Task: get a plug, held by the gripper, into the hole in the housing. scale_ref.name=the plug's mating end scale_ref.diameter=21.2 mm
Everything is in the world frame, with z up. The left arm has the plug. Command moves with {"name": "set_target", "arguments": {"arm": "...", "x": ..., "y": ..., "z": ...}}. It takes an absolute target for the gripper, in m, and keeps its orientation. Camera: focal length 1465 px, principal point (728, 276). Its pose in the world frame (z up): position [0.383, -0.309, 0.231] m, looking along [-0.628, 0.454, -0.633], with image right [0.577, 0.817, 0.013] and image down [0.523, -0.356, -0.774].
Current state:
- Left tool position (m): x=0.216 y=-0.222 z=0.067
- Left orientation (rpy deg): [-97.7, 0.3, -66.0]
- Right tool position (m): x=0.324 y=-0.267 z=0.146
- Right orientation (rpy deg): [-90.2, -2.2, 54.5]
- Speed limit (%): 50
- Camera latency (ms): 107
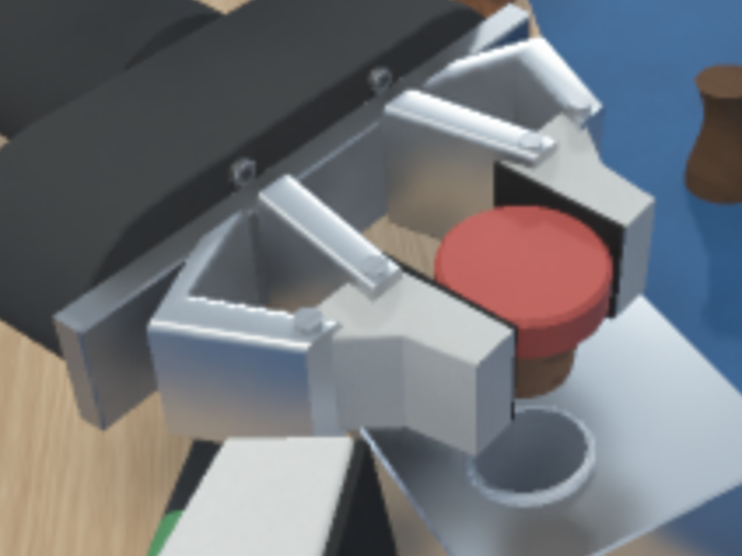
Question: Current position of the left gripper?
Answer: x=0.216 y=-0.222 z=0.067
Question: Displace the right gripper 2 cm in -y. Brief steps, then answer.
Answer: Now at x=0.324 y=-0.267 z=0.146
Move by x=0.000 y=-0.020 z=0.000
x: 0.324 + 0.000 = 0.324
y: -0.267 - 0.020 = -0.287
z: 0.146 + 0.000 = 0.146
So: {"name": "set_target", "arguments": {"arm": "right", "x": 0.324, "y": -0.287, "z": 0.146}}
